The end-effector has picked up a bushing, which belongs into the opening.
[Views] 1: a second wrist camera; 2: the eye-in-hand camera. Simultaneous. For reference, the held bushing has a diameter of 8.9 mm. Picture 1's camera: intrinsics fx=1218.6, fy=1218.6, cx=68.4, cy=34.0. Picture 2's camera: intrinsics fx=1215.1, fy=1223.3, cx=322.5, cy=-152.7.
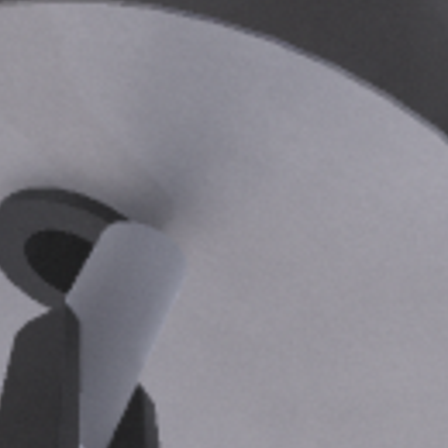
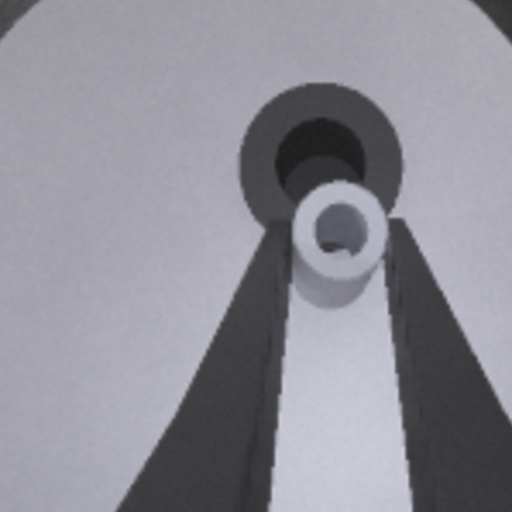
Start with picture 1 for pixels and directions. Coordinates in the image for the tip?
[143, 256]

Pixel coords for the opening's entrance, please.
[71, 265]

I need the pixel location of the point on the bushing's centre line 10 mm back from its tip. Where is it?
[102, 338]

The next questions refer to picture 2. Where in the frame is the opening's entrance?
[320, 163]

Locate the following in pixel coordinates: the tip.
[330, 265]

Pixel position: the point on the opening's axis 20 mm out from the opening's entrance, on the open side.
[317, 122]

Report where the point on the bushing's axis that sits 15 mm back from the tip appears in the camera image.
[337, 243]

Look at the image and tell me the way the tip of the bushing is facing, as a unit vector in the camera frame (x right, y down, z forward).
[-0.04, 0.45, 0.89]

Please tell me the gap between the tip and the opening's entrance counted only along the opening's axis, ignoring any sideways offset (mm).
1.9

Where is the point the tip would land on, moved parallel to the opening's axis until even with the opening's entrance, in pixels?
[330, 268]

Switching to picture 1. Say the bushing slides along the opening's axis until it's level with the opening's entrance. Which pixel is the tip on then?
[150, 240]

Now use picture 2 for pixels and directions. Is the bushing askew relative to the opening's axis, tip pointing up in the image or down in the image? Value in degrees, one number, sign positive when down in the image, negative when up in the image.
1

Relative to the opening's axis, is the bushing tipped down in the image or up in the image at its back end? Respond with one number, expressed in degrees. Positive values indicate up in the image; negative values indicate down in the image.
1

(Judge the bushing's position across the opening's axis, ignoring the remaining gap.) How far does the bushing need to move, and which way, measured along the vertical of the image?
11.2 mm toward the top

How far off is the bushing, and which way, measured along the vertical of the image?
11.2 mm toward the bottom

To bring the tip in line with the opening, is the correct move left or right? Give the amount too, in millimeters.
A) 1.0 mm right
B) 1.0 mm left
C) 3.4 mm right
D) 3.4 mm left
B

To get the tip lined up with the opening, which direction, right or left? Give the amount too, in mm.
1.0 mm left

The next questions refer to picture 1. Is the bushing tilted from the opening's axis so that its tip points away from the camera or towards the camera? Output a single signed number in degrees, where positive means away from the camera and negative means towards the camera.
1

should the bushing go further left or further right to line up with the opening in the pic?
further left

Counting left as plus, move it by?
6.0 mm
